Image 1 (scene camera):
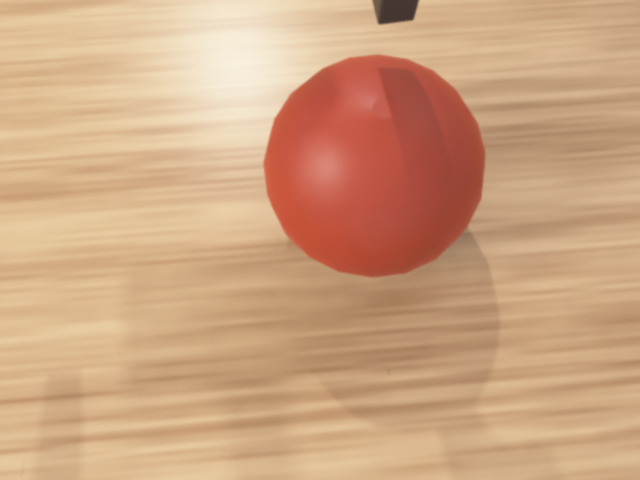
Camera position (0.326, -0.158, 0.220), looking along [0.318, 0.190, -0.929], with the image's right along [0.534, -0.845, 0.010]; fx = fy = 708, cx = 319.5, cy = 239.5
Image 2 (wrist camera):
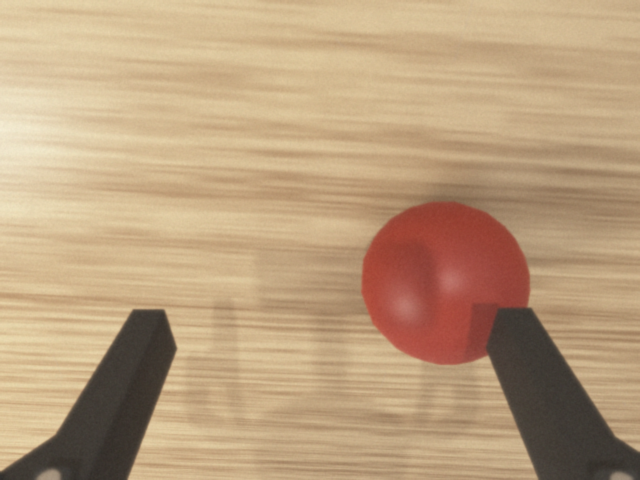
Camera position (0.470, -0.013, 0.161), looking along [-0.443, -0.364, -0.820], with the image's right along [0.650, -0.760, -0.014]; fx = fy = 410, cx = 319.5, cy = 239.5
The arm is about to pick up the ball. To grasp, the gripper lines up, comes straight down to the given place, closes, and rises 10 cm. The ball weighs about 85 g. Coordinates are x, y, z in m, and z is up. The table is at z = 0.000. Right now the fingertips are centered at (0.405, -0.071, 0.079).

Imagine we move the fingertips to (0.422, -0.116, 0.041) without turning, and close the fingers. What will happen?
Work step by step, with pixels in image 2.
Open fingertips: (329, 285) and (568, 284)
Their height above the table: 0.041 m
Way in: clear.
The fingers overlap it by 0.024 m from their tips.
Width at the pads: 0.061 m
Once gripped, the pads press on it about 10° from head-on.
Weight: about 85 g
Center of mass: (440, 281), 0.006 m horizontally from the middle of where it's gripped
The pads can hold that.
Answer: It's held firmly, and lifts cleanly.

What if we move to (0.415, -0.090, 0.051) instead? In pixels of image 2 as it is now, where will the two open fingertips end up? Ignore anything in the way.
(257, 279) and (520, 277)

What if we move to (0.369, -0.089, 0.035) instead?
(199, 315) and (411, 314)
